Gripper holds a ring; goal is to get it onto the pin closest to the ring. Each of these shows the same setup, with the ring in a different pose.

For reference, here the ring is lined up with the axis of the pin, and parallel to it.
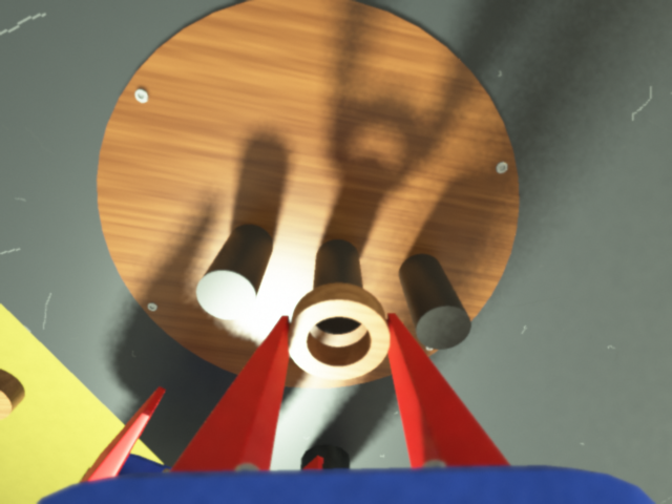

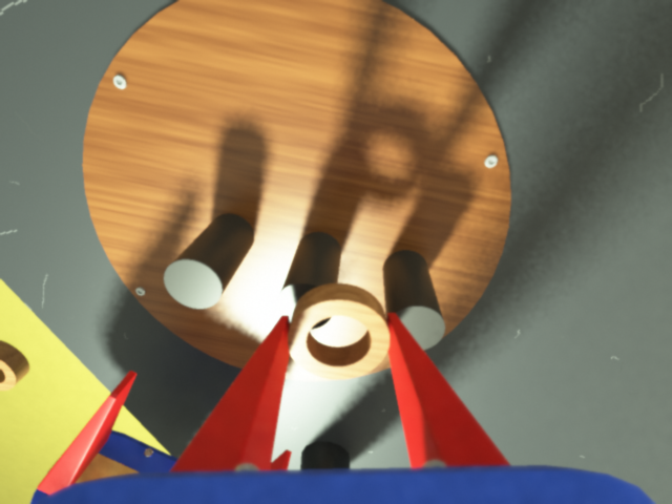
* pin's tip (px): (305, 307)

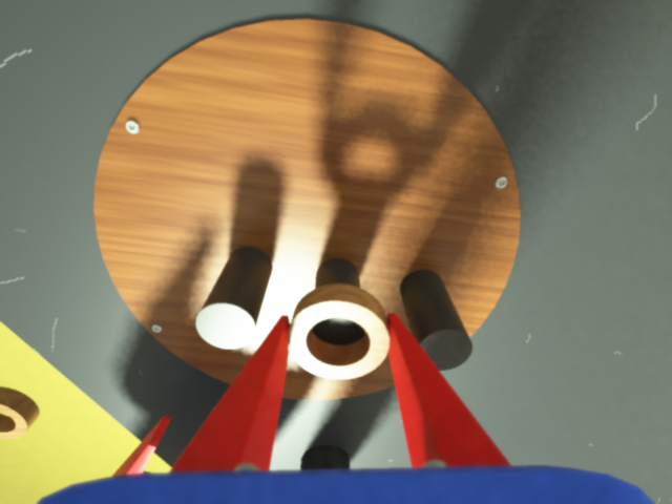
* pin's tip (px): (338, 339)
